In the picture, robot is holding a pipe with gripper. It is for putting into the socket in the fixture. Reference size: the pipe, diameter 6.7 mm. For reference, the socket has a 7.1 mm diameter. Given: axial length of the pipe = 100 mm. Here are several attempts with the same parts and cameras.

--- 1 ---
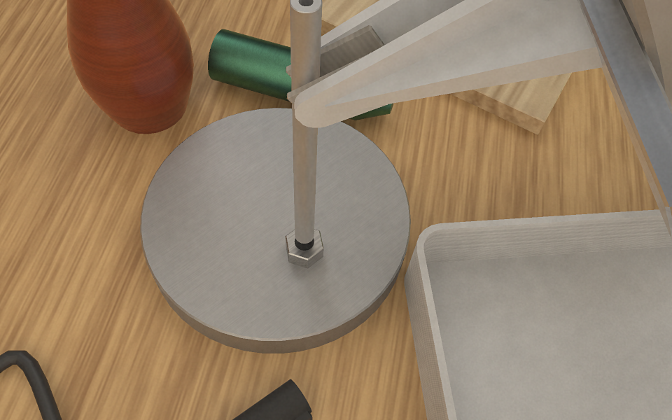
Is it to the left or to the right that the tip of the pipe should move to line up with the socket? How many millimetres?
0 mm
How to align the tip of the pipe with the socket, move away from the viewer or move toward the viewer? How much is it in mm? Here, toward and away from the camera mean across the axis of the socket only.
0 mm
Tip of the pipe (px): (304, 235)

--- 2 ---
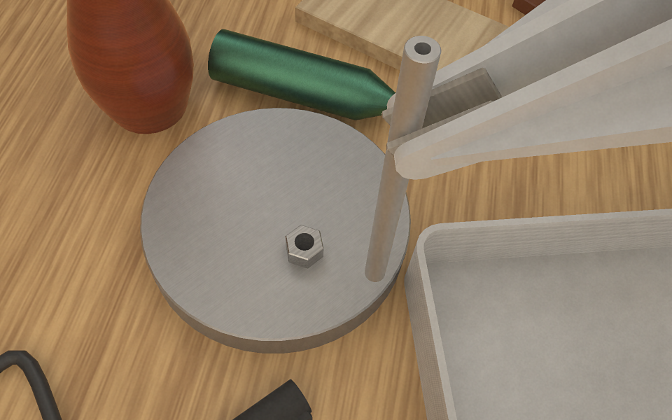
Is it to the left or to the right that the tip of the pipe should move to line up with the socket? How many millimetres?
Left, 25 mm
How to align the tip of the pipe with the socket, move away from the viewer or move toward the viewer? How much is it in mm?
Away, 15 mm
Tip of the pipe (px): (374, 272)

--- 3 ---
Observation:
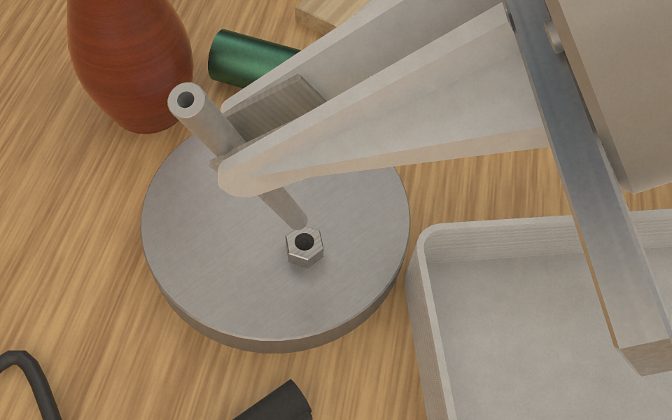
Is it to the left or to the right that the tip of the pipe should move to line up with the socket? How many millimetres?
Right, 2 mm
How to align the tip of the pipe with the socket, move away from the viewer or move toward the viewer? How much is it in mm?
0 mm
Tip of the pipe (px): (297, 220)

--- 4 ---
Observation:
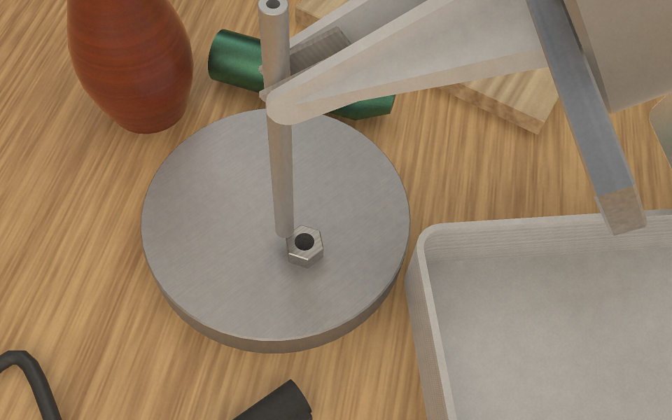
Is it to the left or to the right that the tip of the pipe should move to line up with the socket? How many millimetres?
Right, 7 mm
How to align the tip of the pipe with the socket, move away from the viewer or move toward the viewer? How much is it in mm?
Toward, 5 mm
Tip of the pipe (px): (284, 229)

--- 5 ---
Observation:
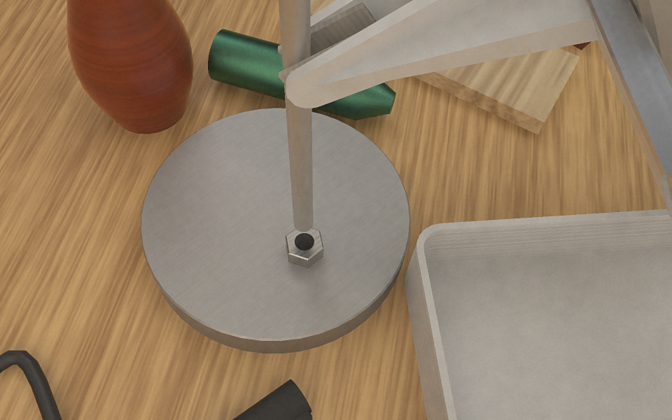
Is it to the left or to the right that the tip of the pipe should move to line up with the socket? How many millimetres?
0 mm
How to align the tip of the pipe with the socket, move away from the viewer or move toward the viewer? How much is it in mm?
Toward, 2 mm
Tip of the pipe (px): (303, 223)
